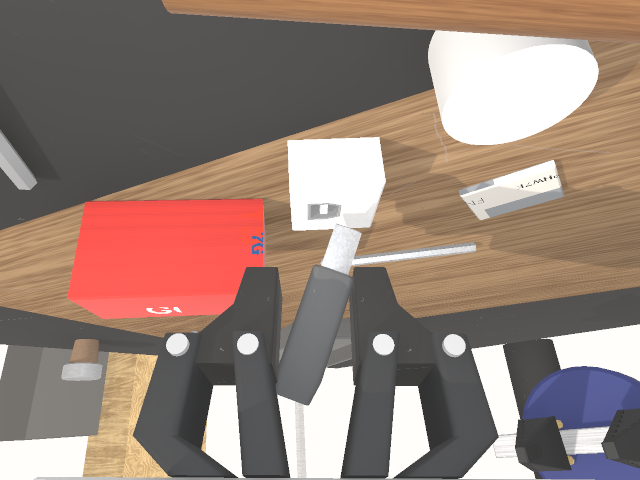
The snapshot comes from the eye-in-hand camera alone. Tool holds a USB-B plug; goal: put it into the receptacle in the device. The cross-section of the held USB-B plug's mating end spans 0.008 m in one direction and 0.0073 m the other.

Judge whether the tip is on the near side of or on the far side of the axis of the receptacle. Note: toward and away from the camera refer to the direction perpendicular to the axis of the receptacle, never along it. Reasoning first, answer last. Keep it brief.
Tip at (348, 230), receptacle at (324, 211)
Gap along the axis ≈ 9.6 mm
Pushed straight in, it lands at (345, 199)
Its miss has a component of 10.5 px to the near side
Scale that way ≈ 1.6 px/mm
Offset = 10.5 / 1.6 = 6.6 mm
Final answer: Near side
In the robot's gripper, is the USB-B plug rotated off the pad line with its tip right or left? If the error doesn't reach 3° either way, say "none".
Right
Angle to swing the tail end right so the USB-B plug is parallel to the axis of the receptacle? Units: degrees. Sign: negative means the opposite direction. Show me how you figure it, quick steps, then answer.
Tip at (348, 230)
30 mm back along its center line: (312, 338)
If it were straight, that would be at (359, 343)
The difference has a component of 47.5 px left
At about 4.0 px/mm, that's 47.5 / 4.0 = 11.9 mm
Its tail end leans asin(11.9 / 30) = 23° that way, so its tip points right
Final answer: 23
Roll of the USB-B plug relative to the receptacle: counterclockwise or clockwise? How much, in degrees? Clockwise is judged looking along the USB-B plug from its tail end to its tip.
2° counterclockwise
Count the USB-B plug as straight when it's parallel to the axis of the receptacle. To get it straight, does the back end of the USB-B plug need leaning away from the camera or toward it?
Toward the camera
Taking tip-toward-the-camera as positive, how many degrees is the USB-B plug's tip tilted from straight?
12 degrees
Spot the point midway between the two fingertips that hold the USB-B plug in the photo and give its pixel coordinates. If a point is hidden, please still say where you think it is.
(315, 284)
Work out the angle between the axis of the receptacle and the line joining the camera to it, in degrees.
63
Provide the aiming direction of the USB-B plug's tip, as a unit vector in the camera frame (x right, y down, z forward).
[0.33, -0.93, 0.17]
